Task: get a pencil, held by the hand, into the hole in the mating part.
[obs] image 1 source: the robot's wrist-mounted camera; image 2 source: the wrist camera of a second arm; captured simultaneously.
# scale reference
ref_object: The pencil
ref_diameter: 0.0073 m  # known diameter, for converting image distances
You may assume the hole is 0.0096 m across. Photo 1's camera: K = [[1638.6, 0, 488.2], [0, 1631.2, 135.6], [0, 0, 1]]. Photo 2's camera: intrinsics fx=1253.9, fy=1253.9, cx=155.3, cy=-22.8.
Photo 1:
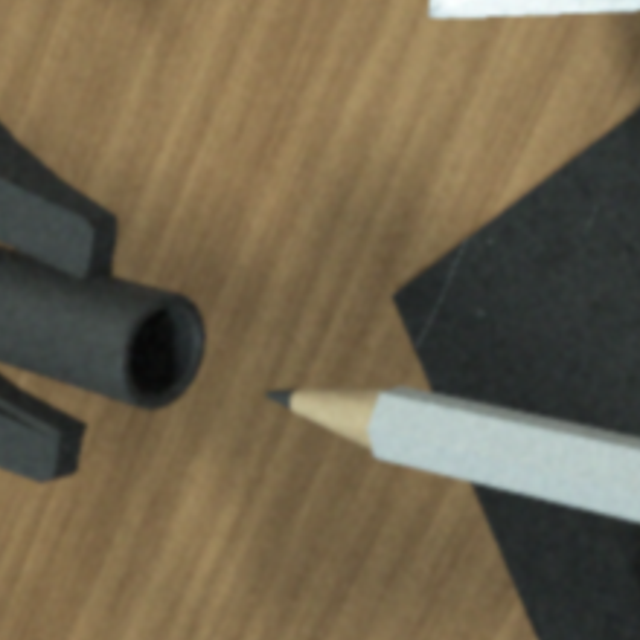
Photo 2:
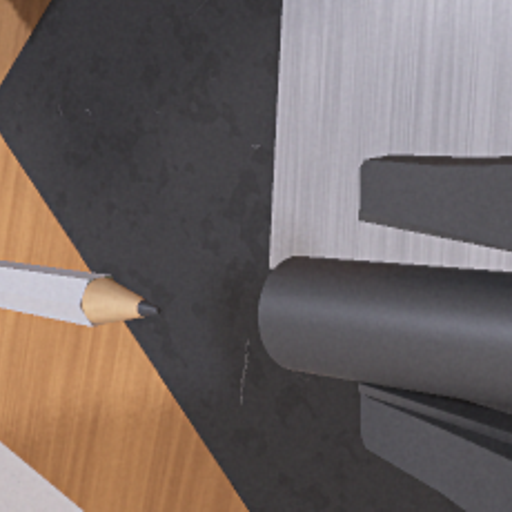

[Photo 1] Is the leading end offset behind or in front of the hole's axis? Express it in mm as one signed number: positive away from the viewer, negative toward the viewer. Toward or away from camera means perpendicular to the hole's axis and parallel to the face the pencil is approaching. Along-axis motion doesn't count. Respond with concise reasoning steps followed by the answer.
Photo 1: leading end at x=267, y=393, hole at x=165, y=352
Photo 2: leading end at x=158, y=310, hole at x=294, y=312
Let g be the gap along the axis, d the offset away from photo 1's camera, and s the offset downward in photo 1
s ≈ 1.1 mm
In photo 1 it looks 10.9 mm out along the axis: 0.73 g + 0.69 d = 10.9
In photo 2 it looks 17.1 mm out along the axis: 0.73 g - 0.56 d + 0.4 s = 17.1
Solving: g = 19.3 mm, d = -4.6 mm
Answer: -4.6
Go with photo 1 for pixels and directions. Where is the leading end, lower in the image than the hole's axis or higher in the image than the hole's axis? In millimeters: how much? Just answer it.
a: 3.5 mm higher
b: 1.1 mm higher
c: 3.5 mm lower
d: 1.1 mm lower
d
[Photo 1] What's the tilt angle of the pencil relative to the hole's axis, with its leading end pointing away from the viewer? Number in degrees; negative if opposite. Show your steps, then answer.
If it were straight, the pencil would be seen about 50° from end-on
It's seen about 57° from end-on
Its back end leans 57 - 50 = 7° away from the viewer, so its leading end points toward the viewer
Answer: -7
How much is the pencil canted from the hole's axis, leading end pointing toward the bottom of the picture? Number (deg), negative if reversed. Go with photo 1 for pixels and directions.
+3
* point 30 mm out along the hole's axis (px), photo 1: x=380, y=416
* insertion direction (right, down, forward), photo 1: [-0.82, -0.14, 0.56]
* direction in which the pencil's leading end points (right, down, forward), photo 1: [-0.88, -0.12, 0.46]
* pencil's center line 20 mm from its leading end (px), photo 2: x=79, y=297
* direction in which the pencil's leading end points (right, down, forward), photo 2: [0.55, -0.12, -0.83]
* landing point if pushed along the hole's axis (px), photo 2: x=267, y=325
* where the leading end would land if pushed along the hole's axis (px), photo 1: x=133, y=353
